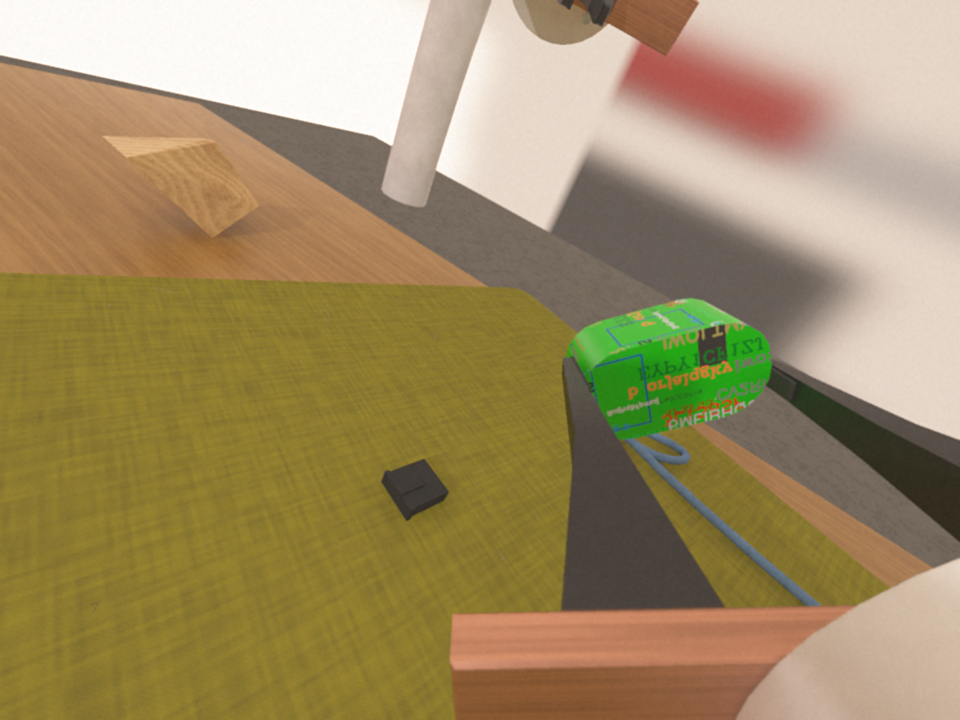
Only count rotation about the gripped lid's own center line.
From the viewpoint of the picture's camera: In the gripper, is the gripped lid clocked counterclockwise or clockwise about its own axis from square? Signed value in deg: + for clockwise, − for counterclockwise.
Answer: -15
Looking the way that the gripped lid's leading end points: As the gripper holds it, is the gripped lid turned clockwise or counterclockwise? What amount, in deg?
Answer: Counterclockwise, 15°
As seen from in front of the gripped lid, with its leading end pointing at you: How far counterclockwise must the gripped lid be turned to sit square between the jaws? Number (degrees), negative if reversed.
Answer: 15
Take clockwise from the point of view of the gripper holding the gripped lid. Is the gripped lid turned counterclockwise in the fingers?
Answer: Yes
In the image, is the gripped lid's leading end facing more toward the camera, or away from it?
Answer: Away
